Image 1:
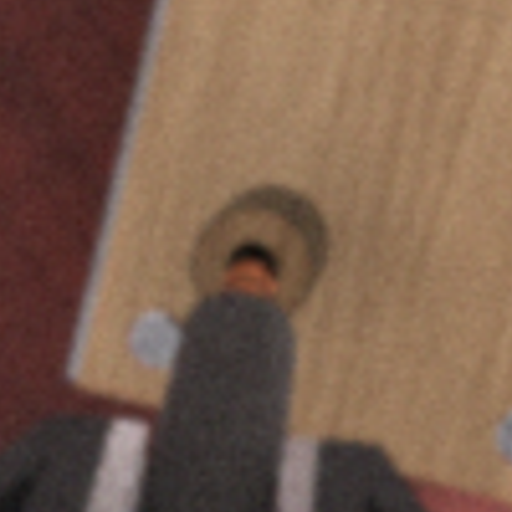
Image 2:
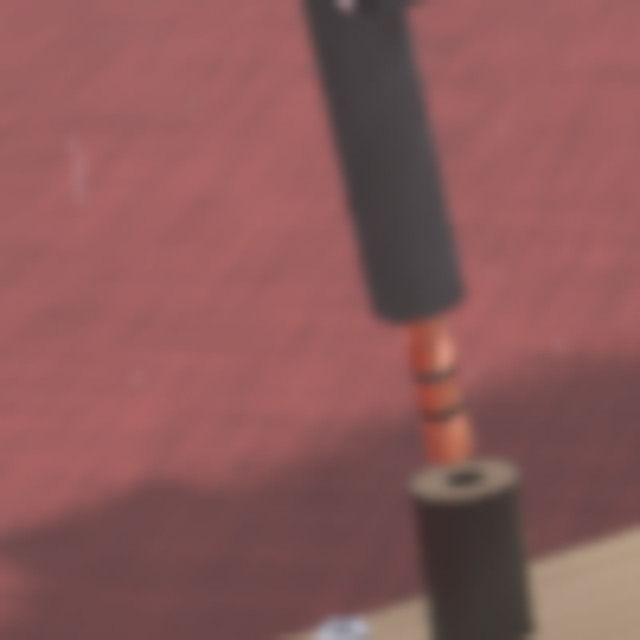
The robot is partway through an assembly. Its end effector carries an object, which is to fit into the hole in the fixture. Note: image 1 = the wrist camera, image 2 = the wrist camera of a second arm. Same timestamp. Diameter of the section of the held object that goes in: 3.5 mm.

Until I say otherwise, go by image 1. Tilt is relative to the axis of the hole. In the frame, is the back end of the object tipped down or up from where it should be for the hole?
down

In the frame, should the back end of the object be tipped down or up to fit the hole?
up

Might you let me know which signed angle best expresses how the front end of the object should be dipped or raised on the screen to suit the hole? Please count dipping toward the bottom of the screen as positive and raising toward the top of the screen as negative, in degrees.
+9°

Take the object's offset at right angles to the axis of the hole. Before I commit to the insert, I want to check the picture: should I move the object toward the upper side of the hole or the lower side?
Move it toward the upper side in the picture.

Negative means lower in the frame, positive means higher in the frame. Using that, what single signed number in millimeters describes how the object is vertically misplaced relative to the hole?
-0.9 mm

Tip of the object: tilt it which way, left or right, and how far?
3° to the right

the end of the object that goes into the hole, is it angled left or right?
left

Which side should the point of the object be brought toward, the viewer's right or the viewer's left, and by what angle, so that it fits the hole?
The viewer's right, 3°
